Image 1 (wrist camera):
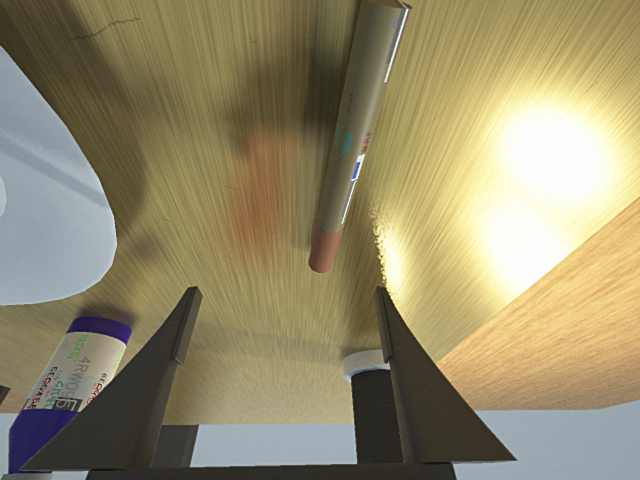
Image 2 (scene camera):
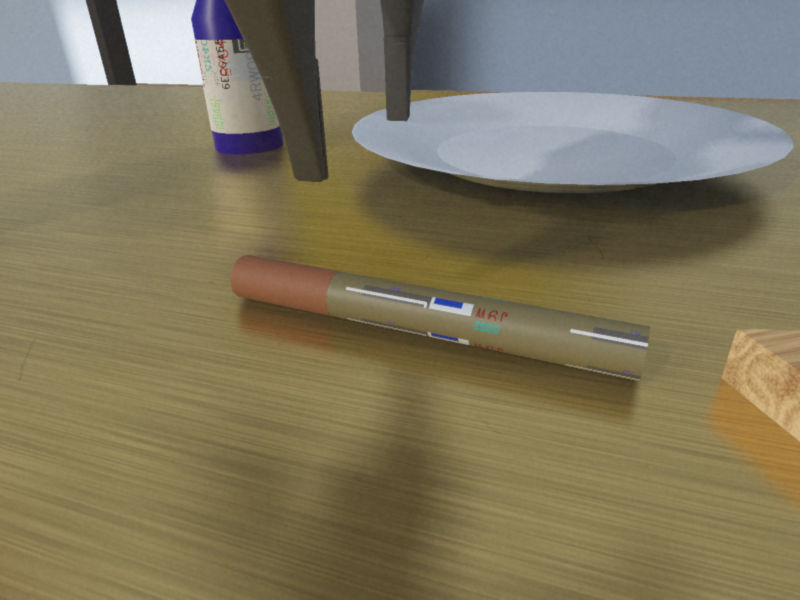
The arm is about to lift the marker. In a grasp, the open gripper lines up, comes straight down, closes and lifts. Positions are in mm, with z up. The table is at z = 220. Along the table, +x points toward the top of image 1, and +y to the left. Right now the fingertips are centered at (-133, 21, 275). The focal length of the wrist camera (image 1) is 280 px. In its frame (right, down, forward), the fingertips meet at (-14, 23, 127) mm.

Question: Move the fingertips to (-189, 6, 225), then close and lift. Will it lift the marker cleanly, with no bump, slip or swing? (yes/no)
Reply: no

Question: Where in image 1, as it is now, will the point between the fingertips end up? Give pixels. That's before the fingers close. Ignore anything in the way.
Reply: (320, 268)

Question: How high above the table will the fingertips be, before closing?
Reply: 5 mm

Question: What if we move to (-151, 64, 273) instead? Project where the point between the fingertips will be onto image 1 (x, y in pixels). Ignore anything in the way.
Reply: (207, 306)

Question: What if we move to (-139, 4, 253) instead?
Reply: (324, 258)

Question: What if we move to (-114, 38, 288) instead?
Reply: (238, 296)

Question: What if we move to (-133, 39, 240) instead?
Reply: (259, 232)

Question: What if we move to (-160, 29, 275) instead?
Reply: (277, 316)

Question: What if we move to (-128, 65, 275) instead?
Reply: (187, 286)

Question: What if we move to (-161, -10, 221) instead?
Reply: (344, 239)

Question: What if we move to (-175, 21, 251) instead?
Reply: (296, 290)
